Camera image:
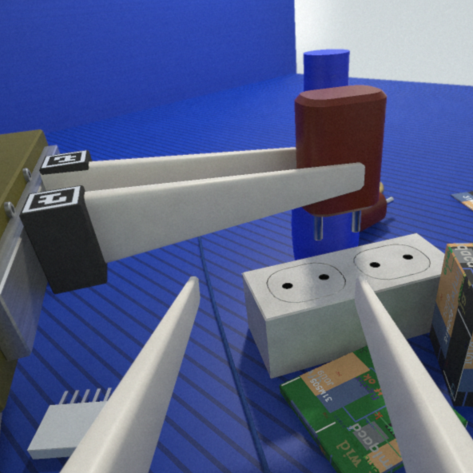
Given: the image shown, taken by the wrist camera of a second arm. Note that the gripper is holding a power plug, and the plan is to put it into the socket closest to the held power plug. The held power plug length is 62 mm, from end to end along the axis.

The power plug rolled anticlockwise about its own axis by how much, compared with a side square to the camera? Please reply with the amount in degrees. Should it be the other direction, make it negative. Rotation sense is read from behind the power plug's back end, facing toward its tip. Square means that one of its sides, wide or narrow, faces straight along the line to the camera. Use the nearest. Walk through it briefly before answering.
Across its tip, its midline runs from (313, 239) to (359, 230)
Square to the camera, that would run from (312, 234) to (362, 235)
So it's rolled about 26° anticlockwise
=> 26
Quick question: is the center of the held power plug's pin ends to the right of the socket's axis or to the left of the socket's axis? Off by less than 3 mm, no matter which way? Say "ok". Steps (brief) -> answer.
Tip at (336, 234), socket at (305, 281)
Gap along the axis ≈ 21.3 mm
Pushed straight in, it lands at (336, 273)
Its miss has a component of 30.1 px to the right
Scale that way ≈ 2.05 px/mm
Offset = 30.1 / 2.05 = 14.7 mm
=> right
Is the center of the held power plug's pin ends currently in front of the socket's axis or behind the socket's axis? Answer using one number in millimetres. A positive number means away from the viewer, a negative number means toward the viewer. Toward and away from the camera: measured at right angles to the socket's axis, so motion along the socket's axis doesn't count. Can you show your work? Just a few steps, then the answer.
Tip at (336, 234), socket at (305, 281)
Gap along the axis ≈ 21.3 mm
Pushed straight in, it lands at (336, 273)
Its miss has a component of 8.4 px away from the viewer
Scale that way ≈ 1.14 px/mm
Offset = 8.4 / 1.14 = 7.4 mm
=> 7.4
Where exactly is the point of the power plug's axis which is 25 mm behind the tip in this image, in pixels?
(338, 183)
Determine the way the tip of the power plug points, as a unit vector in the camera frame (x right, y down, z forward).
[0.06, 0.83, 0.55]
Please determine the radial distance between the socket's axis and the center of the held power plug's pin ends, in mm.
16.4
